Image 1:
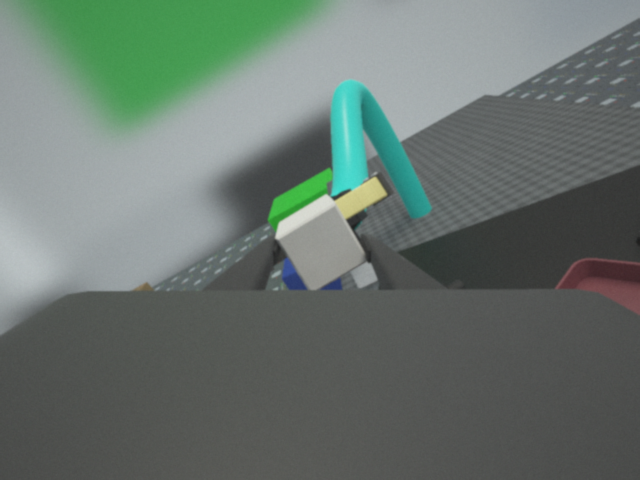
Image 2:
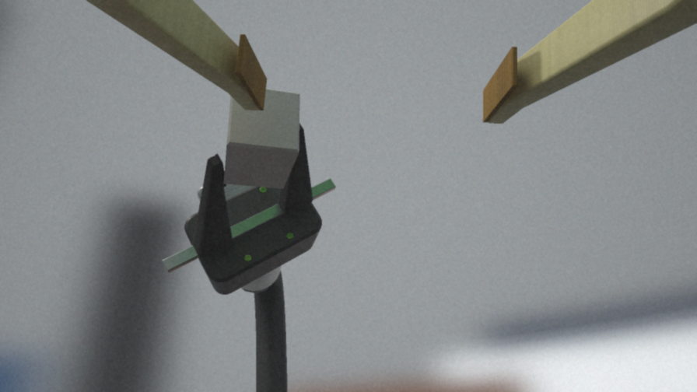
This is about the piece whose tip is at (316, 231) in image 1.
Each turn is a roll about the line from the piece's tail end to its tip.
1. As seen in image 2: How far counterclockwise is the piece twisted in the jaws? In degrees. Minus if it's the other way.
-31
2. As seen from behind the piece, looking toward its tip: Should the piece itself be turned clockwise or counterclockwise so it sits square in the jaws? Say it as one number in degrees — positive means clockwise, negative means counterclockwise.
31
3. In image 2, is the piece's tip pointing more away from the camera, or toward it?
toward
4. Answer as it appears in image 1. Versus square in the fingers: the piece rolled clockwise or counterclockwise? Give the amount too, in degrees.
31 degrees counterclockwise
